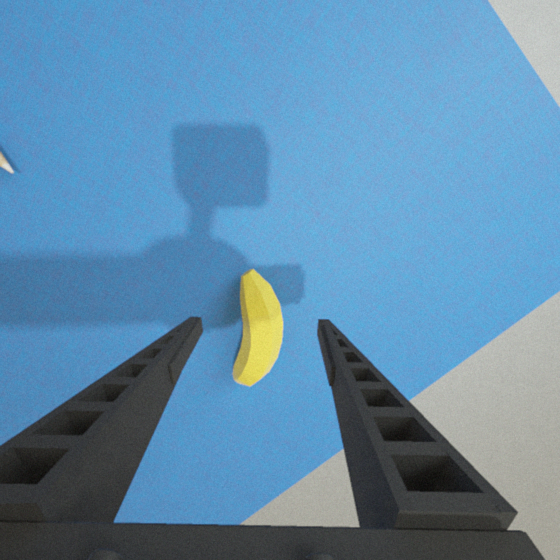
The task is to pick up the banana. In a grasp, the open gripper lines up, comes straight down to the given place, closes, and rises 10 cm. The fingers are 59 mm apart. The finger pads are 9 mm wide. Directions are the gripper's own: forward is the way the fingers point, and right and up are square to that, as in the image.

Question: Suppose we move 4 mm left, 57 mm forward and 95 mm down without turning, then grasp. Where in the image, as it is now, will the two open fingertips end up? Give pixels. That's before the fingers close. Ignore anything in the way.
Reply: (228, 383) and (295, 384)

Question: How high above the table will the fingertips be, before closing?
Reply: 9 mm

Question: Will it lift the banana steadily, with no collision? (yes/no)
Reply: no

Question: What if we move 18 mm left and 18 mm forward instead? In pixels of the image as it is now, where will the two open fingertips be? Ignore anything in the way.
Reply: (181, 307) and (282, 309)

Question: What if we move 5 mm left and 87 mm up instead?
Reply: (166, 127) and (319, 130)
